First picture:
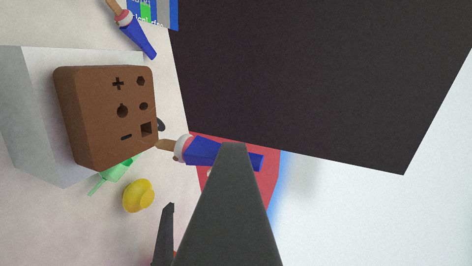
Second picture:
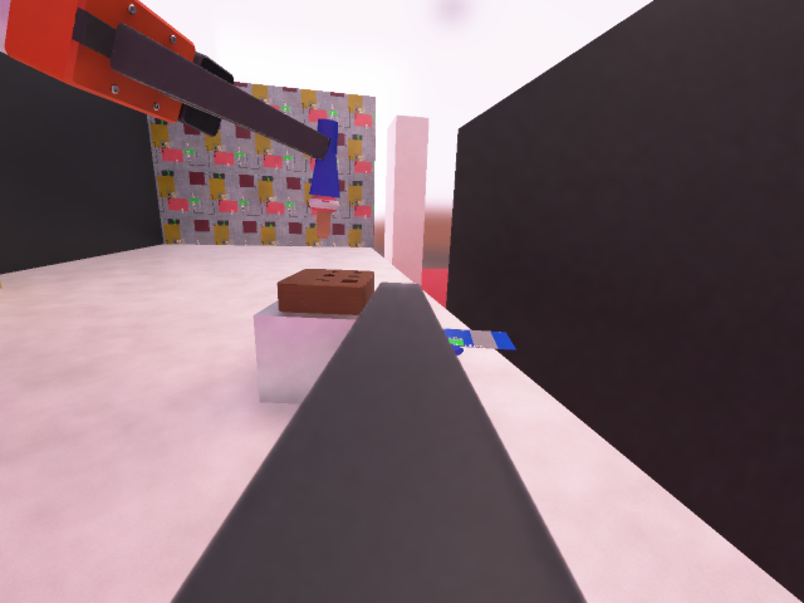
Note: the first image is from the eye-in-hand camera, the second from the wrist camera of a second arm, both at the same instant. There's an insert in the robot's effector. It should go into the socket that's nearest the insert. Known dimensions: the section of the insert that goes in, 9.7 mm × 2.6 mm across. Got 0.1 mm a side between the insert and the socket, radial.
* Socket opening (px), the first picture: x=126, y=137
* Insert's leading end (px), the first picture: x=157, y=142
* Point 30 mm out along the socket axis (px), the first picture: x=157, y=144
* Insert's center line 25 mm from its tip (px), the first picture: x=188, y=148
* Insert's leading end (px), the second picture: x=322, y=238
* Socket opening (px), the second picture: x=322, y=280
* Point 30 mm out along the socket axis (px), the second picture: x=321, y=237
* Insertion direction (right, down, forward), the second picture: [-0.03, 0.97, 0.24]
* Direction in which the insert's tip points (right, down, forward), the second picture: [-0.10, 0.97, 0.24]
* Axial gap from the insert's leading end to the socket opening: 29.3 mm
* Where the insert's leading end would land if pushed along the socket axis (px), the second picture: x=323, y=279
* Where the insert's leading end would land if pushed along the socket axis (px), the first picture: x=126, y=135

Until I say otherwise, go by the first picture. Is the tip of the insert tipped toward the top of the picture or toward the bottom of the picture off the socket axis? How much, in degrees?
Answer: 2 degrees down

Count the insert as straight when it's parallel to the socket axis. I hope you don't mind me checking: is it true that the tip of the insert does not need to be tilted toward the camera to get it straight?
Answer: Yes

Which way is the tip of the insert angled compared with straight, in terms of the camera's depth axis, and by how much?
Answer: Toward the camera, 3°

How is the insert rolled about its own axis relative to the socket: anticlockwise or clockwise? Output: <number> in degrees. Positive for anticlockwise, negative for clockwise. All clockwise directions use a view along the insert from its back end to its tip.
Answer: 19

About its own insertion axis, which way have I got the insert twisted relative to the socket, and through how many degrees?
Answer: Counterclockwise, through 19 degrees.

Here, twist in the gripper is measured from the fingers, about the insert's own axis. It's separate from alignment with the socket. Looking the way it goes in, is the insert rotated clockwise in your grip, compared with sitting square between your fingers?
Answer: No

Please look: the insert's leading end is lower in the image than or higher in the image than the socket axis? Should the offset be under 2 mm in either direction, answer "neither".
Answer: neither

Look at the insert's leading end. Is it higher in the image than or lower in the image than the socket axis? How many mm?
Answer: 1.4 mm higher
